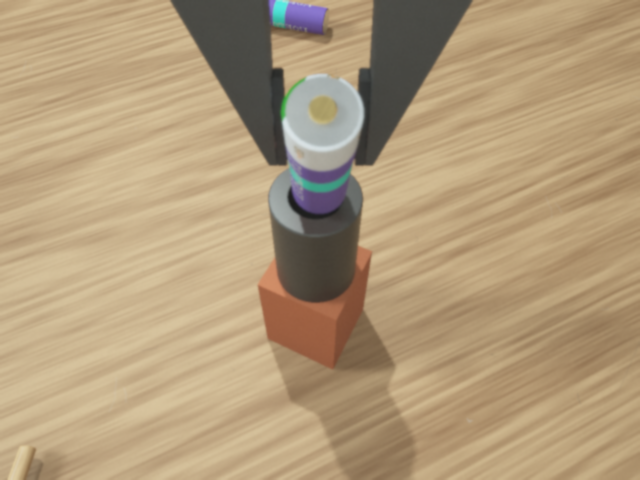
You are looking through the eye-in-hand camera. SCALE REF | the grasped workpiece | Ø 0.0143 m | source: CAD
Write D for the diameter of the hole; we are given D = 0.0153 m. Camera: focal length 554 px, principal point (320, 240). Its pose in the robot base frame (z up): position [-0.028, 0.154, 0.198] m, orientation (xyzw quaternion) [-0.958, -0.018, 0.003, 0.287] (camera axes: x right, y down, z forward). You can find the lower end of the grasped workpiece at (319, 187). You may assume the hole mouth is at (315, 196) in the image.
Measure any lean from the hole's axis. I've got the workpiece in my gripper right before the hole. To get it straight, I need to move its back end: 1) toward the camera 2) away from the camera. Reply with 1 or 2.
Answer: 2
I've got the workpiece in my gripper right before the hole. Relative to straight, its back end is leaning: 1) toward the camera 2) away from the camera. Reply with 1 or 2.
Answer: 1
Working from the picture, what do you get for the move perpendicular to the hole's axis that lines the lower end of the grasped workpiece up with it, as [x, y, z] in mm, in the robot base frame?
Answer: [-1.0, 0.0, 0.0]
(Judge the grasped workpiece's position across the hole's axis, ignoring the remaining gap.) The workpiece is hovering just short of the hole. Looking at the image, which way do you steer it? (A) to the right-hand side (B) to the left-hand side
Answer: B
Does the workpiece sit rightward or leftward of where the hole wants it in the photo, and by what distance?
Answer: Rightward, 1.0 mm
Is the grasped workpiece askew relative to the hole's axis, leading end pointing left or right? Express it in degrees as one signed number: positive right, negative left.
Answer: 0
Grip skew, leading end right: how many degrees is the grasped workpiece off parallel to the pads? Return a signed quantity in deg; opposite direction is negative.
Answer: -1
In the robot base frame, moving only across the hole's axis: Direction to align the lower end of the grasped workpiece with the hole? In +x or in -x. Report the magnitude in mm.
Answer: 1.0 mm -x
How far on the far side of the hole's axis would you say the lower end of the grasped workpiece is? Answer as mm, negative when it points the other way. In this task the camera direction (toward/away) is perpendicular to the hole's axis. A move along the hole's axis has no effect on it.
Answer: 0.0
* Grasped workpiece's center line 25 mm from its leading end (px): (320, 157)
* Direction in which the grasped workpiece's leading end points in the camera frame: [-0.01, 0.17, 0.99]
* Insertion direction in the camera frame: [0.00, 0.55, 0.84]
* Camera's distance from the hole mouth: 14.9 cm
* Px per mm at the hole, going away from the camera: 3.0
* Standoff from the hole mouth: 3.8 mm
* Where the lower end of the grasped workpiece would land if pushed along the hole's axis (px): (319, 196)
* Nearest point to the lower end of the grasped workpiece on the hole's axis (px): (315, 187)
